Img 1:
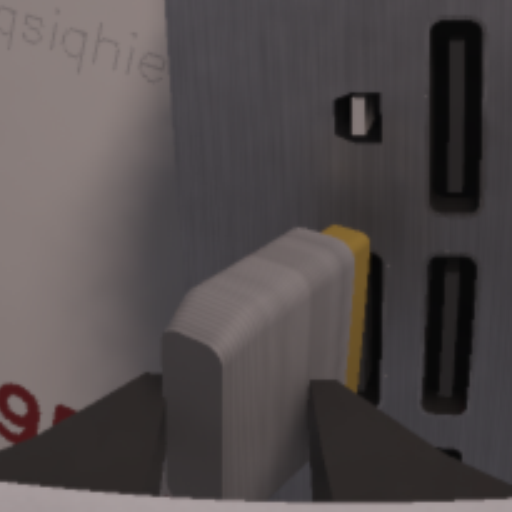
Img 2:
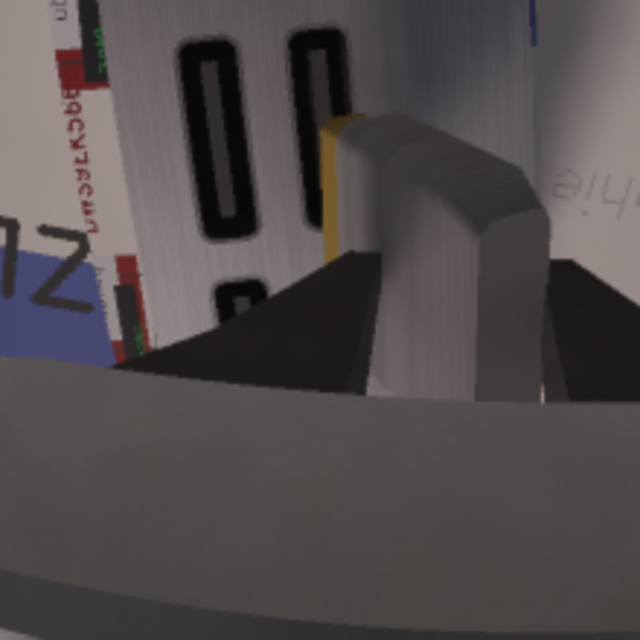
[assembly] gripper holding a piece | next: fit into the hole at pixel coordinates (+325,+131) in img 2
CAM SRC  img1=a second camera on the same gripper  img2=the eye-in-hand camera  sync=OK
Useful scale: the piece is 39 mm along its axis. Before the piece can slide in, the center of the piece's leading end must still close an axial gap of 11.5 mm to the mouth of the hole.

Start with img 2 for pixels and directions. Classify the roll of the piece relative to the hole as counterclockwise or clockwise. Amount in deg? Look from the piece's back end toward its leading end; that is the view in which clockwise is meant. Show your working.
Across its leading end, its midline runs from (344, 115) to (349, 313)
Matched to the hole, that would run from (336, 117) to (356, 311)
So it's rolled about 5° clockwise
Final answer: 5° clockwise
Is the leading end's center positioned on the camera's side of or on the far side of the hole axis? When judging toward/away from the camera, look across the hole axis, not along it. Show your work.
Img 2: leading end at (346, 218), hole at (325, 131)
Img 1: leading end at (343, 315), hole at (358, 333)
Let g be the gap along the axis, d the offset away from img 2's camera, and s the offset to the right in img 2
s ≈ -1.4 mm
In img 2 it looks 13.2 mm out along the axis: 0.38 g + 0.92 d + 0.01 s = 13.2
In img 1 it looks -2.2 mm out along the axis: 0.49 g - 0.76 d + 0.42 s = -2.2
Solving: g = 11.6 mm, d = 9.6 mm
Final answer: far side
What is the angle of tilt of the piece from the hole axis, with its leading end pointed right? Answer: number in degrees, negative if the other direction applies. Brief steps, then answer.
Leading end at (346, 218)
30 mm back along its center line: (466, 301)
If it were straight, that would be at (384, 327)
The difference has a component of 86.1 px right
At about 8.3 px/mm, that's 86.1 / 8.3 = 10.4 mm
Its back end leans asin(10.4 / 30) = 20° that way, so its leading end points left
Final answer: -20
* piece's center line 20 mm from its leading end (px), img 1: (274, 369)
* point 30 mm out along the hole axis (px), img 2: (356, 216)
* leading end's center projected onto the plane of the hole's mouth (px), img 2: (335, 187)
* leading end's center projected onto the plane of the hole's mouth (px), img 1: (354, 286)
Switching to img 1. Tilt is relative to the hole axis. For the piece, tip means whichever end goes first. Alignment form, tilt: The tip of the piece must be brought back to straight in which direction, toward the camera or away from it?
The tip must be brought back 7° away from the camera.
